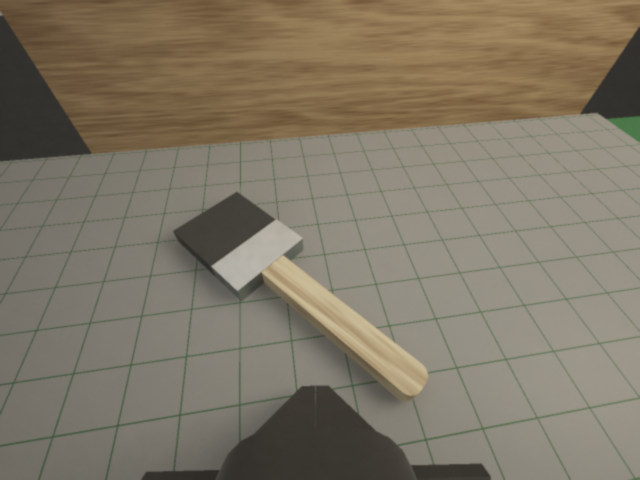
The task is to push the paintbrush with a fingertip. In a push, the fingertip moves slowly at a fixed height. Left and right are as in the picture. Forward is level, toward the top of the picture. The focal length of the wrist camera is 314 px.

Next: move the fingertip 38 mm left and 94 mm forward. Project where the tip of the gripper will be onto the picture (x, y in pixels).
(260, 245)

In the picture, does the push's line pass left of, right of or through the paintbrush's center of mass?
Through it

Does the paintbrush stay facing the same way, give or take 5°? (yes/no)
yes
